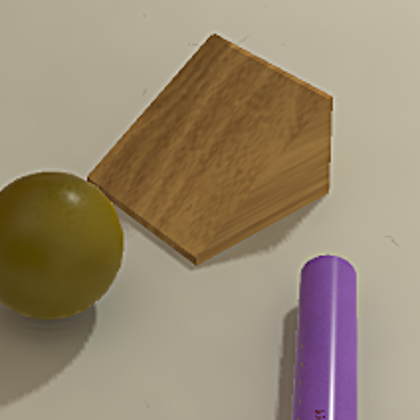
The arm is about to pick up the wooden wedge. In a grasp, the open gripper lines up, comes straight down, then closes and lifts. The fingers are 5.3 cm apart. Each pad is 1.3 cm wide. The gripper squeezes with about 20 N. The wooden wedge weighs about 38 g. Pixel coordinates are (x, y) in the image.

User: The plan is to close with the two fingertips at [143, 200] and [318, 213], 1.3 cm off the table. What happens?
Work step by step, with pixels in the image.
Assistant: Way in: clear.
The fingers overlap it by 0.6 cm from their tips.
They meet a corner or a slope.
That's too steep for friction to hold.
Answer: It slips out of the fingers as they lift.
